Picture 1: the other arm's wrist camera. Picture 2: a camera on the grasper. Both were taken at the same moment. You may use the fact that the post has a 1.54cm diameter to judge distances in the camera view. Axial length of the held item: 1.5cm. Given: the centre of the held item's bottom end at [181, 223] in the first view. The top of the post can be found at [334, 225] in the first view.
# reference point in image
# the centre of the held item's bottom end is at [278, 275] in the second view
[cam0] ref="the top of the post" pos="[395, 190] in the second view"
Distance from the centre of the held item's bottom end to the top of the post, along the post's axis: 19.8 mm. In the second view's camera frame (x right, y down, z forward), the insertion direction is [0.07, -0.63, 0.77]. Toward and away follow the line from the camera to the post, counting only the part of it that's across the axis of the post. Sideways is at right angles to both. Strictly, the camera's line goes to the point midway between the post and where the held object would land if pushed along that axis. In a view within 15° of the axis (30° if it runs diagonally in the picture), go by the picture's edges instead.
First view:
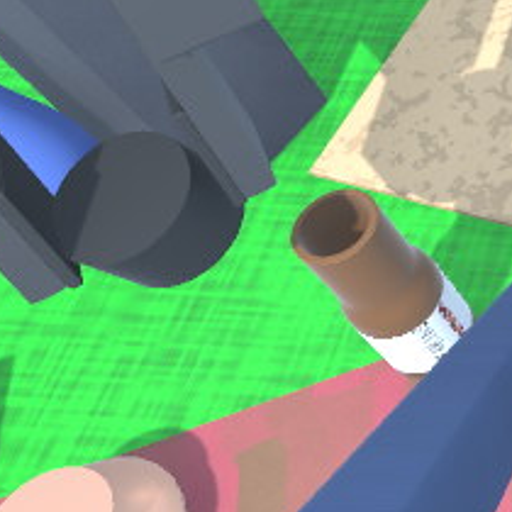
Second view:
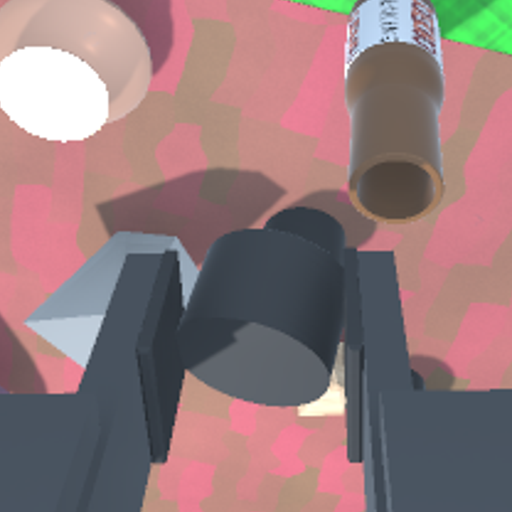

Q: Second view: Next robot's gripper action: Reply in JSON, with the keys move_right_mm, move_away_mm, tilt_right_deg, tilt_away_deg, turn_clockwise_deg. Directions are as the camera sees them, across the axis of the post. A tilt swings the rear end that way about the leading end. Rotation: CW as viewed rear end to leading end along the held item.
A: {"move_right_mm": 17.1, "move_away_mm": 0.0, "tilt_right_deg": 9, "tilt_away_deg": -8, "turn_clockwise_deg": 0}
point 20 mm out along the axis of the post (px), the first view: [285, 170]
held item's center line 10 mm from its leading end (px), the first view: [140, 205]
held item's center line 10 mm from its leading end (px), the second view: [260, 334]
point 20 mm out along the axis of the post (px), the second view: [397, 283]
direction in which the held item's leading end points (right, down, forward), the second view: [0.23, -0.71, 0.67]
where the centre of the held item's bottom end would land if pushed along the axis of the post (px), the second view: [289, 184]
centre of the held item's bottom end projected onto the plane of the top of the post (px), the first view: [237, 275]
